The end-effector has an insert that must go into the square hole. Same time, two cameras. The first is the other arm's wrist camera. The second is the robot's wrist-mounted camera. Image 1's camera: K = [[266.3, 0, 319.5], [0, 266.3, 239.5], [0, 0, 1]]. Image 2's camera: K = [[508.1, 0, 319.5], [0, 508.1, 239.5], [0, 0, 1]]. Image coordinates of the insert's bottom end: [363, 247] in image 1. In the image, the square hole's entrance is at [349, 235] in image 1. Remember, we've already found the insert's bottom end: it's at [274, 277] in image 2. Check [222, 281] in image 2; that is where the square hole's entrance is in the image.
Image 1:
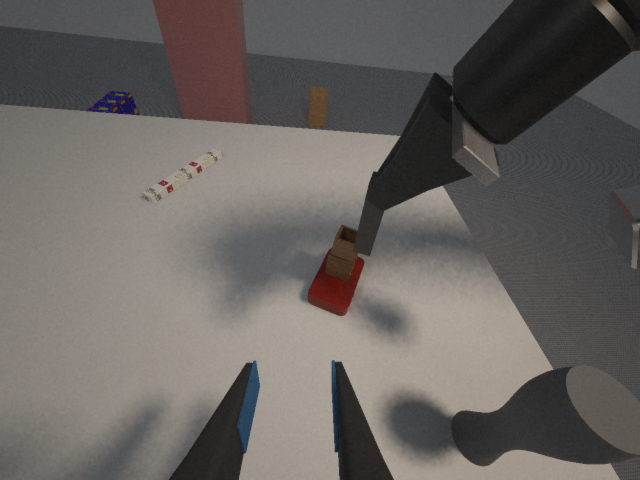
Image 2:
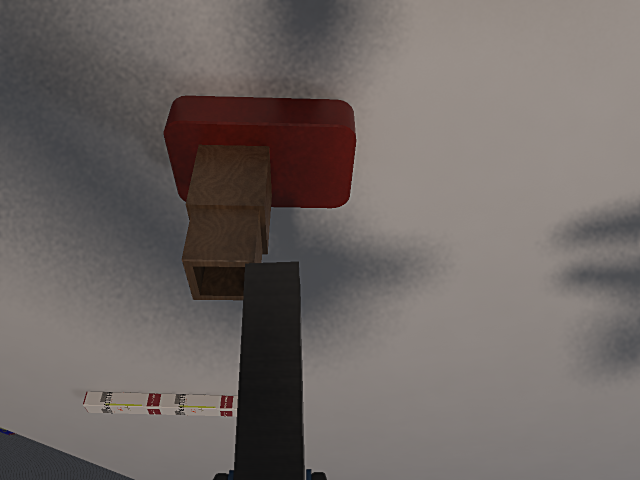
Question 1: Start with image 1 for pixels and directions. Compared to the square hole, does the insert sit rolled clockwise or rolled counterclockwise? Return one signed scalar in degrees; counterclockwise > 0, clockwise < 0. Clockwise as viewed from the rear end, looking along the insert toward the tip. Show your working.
Across its tip, its midline runs from [354, 245] to [371, 250]
Matched to the square hole, that would run from [354, 244] to [371, 250]
So it's rolled about 2° counterclockwise
Answer: +2
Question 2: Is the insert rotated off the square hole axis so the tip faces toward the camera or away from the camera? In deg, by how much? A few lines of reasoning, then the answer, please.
Tip at [363, 247]
50 mm back along its center line: [374, 207]
If it were straight, that would be at [377, 206]
The difference has a component of 1.3 px toward the camera
At about 0.79 px/mm, that's 1.3 / 0.79 = 1.6 mm
Its rear end leans asin(1.6 / 50) = 2° that way, so its tip points away from the camera
Answer: Away, 2 deg
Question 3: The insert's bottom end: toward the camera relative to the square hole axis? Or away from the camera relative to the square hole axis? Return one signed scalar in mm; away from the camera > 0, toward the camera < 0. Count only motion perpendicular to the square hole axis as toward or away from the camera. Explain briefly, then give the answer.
Image 1: tip at [363, 247], square hole at [349, 235]
Image 2: tip at [274, 277], square hole at [222, 281]
Let g be the gap along the axis, d the offset away from image 1's camera, and s the offset to the right in image 1
s ≈ 16.5 mm
In image 1 it looks -7.6 mm out along the axis: 0.71 g + 0.71 d - 0.03 s = -7.6
In image 2 it looks 15.6 mm across the axis (right is positive): -0.97 d - 0.25 s = 15.6
Solving: g = 10.3 mm, d = -20.3 mm
Answer: -20.3
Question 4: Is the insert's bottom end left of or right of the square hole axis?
Right
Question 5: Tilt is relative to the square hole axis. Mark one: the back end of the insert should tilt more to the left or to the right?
right
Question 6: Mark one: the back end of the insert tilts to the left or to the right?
left
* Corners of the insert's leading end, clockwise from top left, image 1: [356, 239], [373, 244], [369, 256], [352, 251]
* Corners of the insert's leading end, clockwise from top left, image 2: [245, 263], [298, 261], [300, 289], [251, 291]
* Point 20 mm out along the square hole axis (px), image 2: [215, 332]
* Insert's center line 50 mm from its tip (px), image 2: [271, 443]
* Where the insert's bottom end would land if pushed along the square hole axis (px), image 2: [275, 251]
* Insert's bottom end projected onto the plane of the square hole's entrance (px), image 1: [360, 254]
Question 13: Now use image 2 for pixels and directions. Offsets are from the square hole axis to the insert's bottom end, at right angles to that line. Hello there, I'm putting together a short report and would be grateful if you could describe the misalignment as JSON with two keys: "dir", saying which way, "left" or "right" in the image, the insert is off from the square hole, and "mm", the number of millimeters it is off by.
{"dir": "right", "mm": 16.7}
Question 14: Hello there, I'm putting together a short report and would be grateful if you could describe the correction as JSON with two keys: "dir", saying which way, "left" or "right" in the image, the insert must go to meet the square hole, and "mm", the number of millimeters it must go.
{"dir": "left", "mm": 16.7}
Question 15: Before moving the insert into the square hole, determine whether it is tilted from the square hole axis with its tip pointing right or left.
Left
